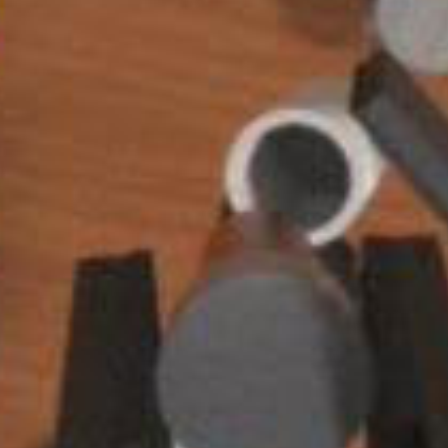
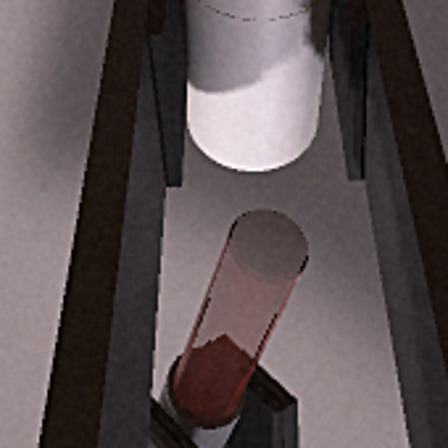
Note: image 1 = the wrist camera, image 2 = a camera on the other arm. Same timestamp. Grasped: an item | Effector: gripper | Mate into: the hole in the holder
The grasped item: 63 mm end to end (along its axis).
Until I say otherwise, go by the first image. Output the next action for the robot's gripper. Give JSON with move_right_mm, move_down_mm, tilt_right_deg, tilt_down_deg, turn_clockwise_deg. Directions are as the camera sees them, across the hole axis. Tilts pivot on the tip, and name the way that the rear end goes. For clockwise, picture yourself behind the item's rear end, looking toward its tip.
{"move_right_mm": -0.2, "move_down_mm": -5.0, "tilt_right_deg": -11, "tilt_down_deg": 6, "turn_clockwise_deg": 0}
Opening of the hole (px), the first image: (295, 179)
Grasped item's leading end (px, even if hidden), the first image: (257, 264)
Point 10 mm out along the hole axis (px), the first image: (282, 193)
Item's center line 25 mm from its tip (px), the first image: (259, 298)
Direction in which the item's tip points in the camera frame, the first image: [0.02, -0.18, 0.98]
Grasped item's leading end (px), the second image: (270, 241)
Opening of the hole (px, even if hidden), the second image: (252, 115)
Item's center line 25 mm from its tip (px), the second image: (235, 321)
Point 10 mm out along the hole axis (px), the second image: (250, 157)
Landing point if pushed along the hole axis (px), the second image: (276, 138)
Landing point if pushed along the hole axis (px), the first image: (295, 217)
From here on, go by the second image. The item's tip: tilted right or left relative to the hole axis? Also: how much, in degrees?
11.7° right
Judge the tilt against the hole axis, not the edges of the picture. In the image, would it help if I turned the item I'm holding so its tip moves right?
No
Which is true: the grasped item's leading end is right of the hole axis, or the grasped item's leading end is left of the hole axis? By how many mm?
3.5 mm right
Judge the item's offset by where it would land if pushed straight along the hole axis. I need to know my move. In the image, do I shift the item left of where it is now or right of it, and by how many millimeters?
Left of it, 3.5 mm
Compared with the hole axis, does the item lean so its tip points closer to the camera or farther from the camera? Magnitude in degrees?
3.7° farther
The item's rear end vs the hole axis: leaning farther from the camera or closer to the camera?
Closer
